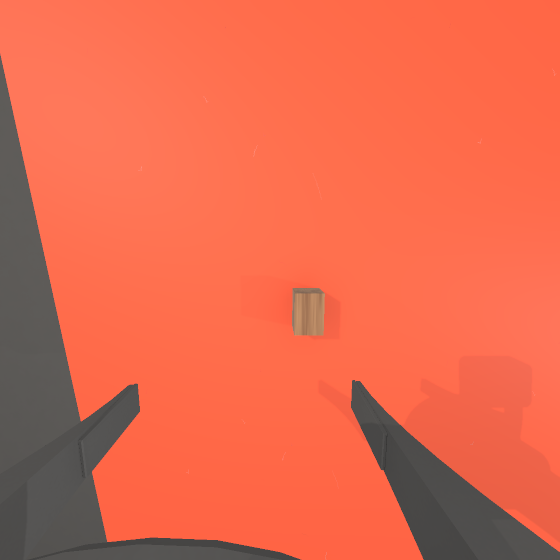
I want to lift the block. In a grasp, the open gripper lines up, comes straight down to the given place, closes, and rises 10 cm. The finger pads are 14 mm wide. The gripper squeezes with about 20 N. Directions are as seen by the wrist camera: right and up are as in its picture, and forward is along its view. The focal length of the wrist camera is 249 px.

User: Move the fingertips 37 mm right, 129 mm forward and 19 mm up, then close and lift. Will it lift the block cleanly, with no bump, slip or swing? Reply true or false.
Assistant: true

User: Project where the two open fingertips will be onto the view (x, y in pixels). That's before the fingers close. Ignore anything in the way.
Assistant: (251, 316) and (351, 316)

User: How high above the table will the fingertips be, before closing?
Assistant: 11 mm

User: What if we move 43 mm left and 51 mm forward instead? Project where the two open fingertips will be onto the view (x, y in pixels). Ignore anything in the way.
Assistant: (117, 361) and (266, 359)

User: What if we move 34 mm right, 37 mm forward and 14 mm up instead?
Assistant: (228, 346) and (388, 344)

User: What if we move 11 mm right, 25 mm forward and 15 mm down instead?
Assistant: (182, 404) and (357, 400)

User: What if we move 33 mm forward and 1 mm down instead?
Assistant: (170, 373) and (335, 371)
